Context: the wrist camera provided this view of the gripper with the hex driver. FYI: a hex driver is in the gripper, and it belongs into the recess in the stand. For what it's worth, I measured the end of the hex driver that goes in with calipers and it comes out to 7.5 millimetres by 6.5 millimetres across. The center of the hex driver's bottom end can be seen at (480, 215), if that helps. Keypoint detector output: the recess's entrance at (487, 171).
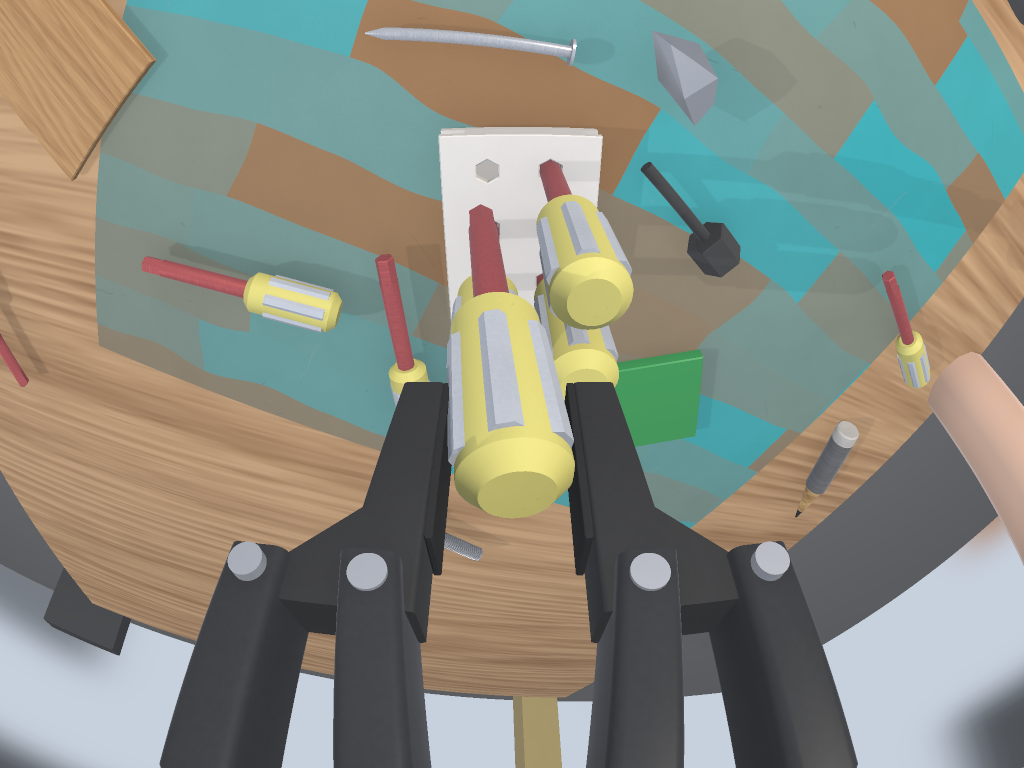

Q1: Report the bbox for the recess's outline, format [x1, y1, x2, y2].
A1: [476, 160, 498, 182]
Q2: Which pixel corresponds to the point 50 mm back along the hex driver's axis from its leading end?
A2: (493, 313)
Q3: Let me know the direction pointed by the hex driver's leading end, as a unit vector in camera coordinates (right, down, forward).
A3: [-0.10, -0.66, 0.75]
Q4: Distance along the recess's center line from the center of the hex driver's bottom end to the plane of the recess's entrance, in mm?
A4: 32.8 mm
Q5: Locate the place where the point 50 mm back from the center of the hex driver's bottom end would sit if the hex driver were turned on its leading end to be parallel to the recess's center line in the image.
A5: (476, 312)
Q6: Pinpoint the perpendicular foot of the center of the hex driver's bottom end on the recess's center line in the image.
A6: (486, 206)
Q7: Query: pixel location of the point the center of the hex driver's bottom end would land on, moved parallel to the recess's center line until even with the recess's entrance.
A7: (482, 179)
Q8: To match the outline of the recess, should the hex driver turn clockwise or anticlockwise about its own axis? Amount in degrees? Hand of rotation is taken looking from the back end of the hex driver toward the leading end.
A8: 0 degrees
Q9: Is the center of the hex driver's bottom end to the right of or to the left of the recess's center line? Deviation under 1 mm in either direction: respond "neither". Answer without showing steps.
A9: left
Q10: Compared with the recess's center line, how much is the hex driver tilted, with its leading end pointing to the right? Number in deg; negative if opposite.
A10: -4
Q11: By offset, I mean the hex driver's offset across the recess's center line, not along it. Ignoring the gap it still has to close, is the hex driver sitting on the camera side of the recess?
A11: No
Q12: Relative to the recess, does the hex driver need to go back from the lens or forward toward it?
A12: Forward toward the lens, 3.0 mm.
